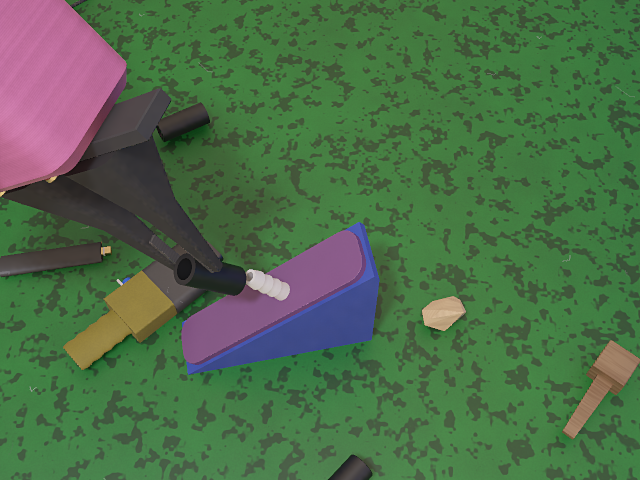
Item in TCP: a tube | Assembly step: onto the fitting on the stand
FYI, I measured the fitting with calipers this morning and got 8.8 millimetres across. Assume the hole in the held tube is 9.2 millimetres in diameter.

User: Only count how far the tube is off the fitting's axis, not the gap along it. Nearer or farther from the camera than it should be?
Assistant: farther
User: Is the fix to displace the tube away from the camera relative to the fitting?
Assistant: No
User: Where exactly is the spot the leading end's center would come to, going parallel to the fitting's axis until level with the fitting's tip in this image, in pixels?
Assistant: (242, 283)
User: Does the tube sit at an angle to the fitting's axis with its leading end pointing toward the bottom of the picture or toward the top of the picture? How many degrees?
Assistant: 7 degrees up
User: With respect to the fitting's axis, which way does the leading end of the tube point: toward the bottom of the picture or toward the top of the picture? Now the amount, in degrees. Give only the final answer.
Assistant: 7 degrees up
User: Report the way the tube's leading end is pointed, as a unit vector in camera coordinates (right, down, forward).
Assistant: [0.63, 0.20, 0.75]
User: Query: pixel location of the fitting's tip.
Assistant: (249, 276)
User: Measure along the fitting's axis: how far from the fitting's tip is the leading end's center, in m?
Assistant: 0.0041 m
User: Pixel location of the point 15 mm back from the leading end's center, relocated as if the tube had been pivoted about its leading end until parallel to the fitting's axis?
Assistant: (212, 270)
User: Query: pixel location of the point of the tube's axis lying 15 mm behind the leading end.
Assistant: (210, 275)
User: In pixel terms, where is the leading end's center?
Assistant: (235, 280)
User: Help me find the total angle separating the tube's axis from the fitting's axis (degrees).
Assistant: 7
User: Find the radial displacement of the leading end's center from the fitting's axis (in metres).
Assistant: 0.0048
